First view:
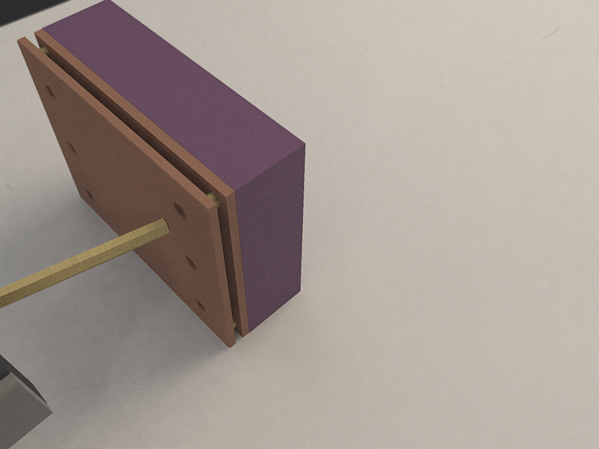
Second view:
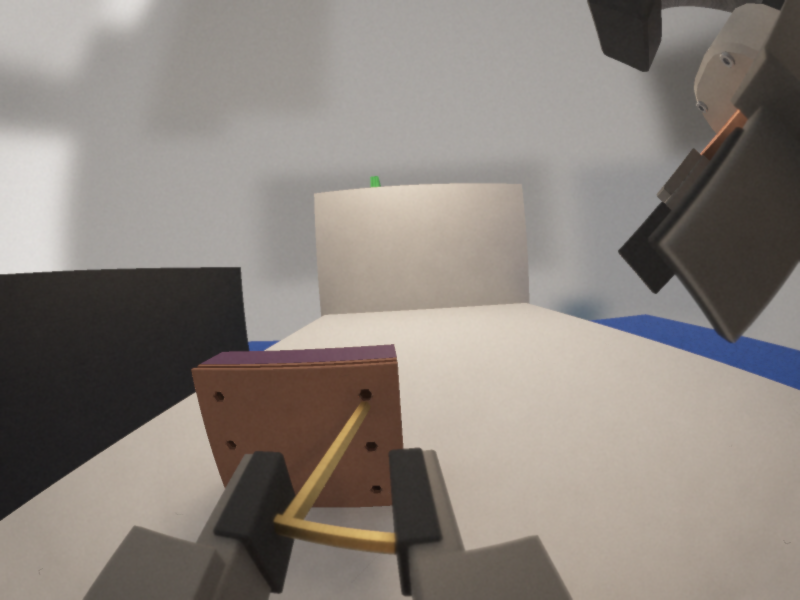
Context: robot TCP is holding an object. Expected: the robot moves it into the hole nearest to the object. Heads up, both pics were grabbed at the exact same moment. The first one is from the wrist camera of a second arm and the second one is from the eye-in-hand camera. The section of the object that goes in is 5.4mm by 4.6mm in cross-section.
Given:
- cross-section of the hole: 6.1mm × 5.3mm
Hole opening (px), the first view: (179, 211)
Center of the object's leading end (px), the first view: (167, 225)
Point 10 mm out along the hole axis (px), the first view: (150, 230)
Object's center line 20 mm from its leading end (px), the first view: (101, 254)
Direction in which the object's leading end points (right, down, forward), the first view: [0.85, -0.40, 0.33]
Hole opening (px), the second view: (365, 395)
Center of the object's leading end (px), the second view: (365, 406)
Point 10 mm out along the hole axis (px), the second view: (364, 404)
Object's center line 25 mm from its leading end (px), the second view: (347, 434)
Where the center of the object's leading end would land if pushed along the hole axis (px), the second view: (365, 401)
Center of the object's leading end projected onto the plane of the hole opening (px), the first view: (179, 217)
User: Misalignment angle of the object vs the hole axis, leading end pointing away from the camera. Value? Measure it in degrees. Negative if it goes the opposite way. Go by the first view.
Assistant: -7
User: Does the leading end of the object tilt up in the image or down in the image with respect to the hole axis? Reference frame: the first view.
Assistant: Down
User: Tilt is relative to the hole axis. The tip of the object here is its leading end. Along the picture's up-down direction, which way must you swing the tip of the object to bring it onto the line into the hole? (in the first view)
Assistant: Upward
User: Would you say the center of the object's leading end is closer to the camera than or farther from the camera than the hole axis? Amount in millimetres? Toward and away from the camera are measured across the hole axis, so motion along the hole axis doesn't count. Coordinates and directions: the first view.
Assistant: 3 mm farther
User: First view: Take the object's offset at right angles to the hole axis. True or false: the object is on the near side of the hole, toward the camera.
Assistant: False
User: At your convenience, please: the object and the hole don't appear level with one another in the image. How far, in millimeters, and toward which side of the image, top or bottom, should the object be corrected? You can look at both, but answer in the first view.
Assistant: Toward the top, 2 mm
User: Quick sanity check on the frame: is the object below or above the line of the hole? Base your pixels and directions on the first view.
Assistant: Below
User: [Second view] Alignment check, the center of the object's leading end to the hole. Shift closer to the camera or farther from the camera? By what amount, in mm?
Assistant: 3 mm closer
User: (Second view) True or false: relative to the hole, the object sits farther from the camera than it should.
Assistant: True
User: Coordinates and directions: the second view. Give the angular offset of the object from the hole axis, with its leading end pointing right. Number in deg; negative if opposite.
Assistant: 12
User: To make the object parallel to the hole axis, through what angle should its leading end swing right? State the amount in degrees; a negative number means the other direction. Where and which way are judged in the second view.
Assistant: -12
